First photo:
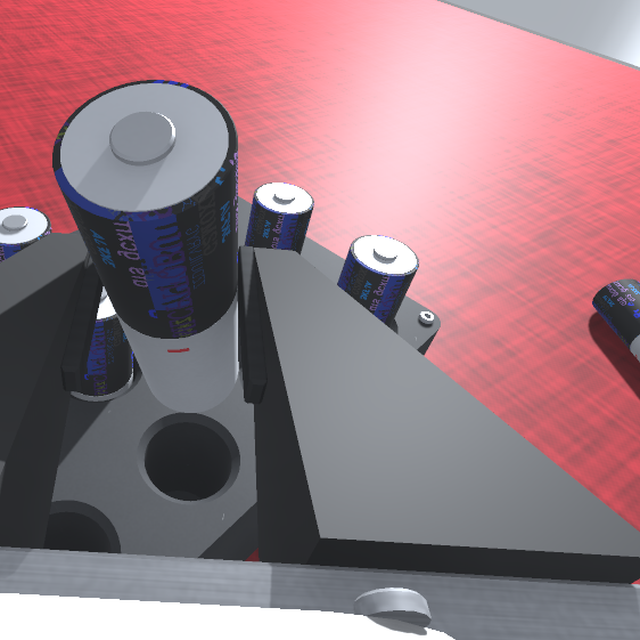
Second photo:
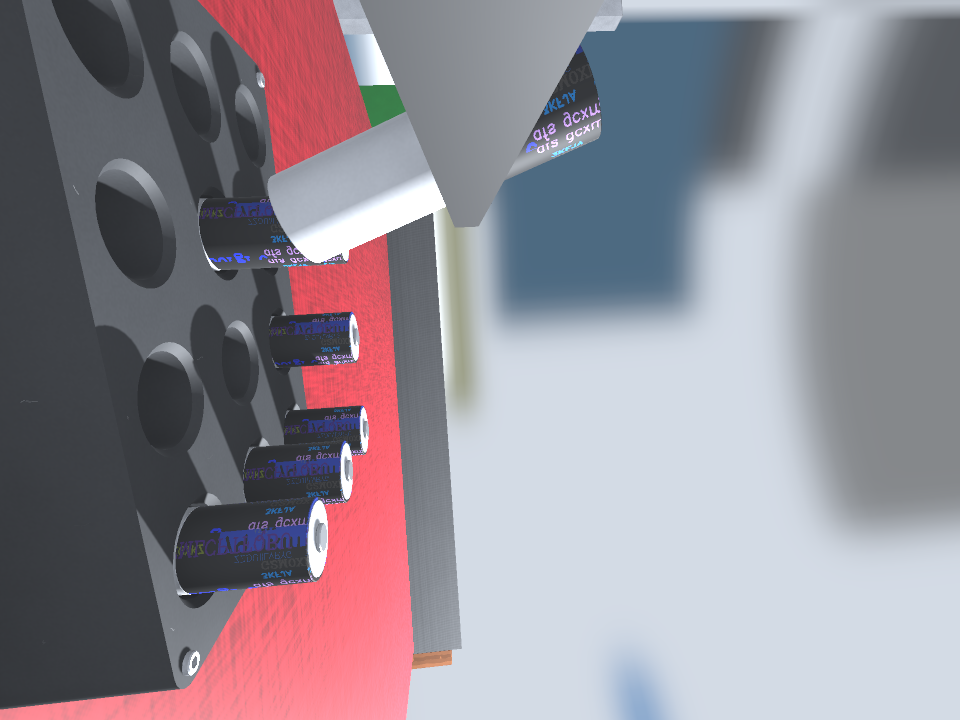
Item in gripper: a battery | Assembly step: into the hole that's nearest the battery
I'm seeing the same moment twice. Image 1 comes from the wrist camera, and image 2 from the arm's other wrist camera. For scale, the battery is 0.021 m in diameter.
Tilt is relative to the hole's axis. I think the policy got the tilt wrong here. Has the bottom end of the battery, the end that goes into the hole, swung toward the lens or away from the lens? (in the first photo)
away
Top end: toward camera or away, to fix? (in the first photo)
away
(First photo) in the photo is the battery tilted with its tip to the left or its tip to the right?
right
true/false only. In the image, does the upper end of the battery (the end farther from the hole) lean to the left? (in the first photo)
true
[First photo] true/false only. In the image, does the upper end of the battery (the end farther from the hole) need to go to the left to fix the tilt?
false
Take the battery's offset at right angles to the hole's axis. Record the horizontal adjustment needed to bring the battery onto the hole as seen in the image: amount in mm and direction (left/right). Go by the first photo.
2 mm right
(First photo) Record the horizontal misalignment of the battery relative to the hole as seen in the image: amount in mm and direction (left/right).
2 mm left
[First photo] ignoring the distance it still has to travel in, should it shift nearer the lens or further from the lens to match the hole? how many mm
nearer the lens, 2 mm
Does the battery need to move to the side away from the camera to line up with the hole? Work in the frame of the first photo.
No
